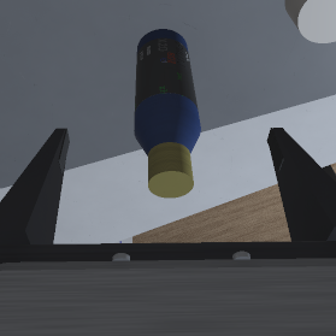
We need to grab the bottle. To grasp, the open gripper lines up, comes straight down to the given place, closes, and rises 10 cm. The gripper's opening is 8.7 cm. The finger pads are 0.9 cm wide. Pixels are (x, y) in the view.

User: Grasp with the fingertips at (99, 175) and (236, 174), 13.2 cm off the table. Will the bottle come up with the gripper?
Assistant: Yes.
